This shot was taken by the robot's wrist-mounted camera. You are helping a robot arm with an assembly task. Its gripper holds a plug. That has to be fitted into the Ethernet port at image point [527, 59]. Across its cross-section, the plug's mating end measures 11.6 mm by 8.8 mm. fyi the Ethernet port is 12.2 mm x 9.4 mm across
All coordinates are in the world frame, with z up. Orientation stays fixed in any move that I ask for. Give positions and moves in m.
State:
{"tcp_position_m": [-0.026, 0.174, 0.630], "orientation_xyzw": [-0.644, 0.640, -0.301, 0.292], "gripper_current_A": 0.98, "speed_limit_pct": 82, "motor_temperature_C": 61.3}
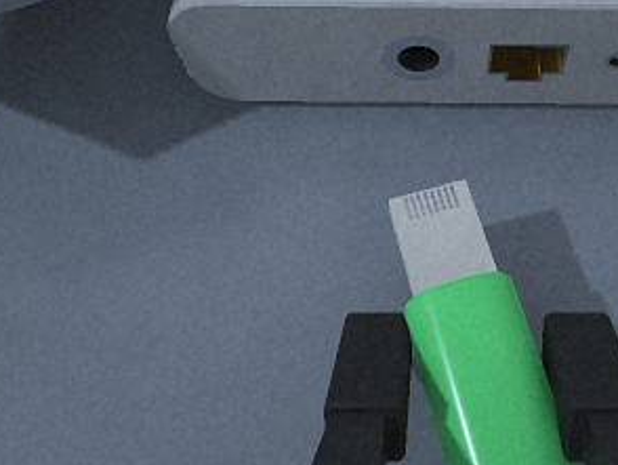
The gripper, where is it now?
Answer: [-0.026, 0.174, 0.630]

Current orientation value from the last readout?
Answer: [-0.644, 0.640, -0.301, 0.292]
